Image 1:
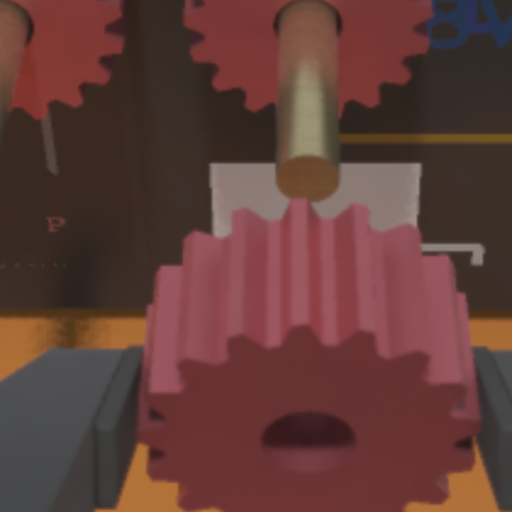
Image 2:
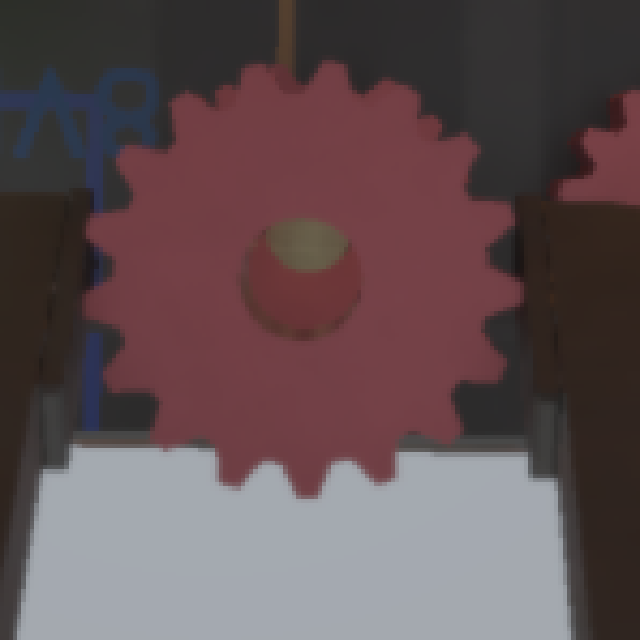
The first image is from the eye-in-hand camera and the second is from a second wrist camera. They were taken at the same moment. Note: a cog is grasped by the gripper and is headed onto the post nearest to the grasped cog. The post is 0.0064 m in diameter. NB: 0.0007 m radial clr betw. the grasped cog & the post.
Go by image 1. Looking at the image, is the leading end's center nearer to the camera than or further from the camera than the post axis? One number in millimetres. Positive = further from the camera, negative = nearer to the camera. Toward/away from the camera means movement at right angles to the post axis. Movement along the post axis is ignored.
-2
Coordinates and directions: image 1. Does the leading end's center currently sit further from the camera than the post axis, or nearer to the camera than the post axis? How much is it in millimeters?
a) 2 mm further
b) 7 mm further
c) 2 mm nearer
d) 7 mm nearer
c
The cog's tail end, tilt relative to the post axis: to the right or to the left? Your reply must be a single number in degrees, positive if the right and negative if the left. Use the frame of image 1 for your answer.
1
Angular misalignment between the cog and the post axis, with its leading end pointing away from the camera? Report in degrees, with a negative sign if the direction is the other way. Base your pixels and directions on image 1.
0
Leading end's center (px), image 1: (307, 314)
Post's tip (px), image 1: (307, 179)
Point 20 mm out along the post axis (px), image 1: (307, 329)
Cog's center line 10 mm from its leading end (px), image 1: (308, 404)
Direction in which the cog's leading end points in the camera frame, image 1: [0.01, -0.64, 0.77]
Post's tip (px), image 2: (308, 229)
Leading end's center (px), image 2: (305, 271)
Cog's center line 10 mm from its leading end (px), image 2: (302, 277)
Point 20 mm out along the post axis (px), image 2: (305, 235)
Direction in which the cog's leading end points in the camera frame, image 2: [0.06, 0.02, 1.00]
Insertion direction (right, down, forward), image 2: [0.05, 0.01, 1.00]
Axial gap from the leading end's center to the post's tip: 21 mm
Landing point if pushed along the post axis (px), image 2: (308, 261)
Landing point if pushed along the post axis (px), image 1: (307, 160)
